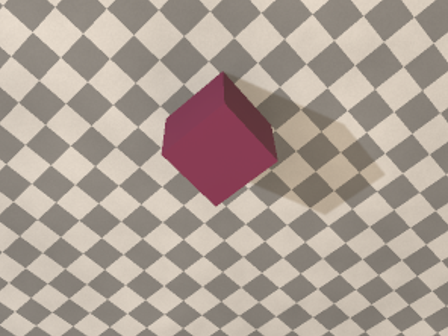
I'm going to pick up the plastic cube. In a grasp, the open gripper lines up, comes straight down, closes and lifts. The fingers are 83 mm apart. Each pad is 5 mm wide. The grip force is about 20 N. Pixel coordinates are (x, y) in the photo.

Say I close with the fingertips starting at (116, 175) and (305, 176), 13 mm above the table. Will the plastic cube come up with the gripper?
No
